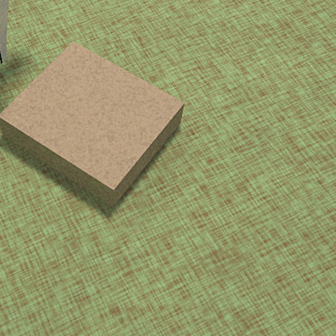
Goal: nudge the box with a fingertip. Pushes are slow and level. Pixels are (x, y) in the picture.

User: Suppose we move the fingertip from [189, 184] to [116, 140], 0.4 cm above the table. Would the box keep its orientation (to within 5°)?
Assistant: Yes
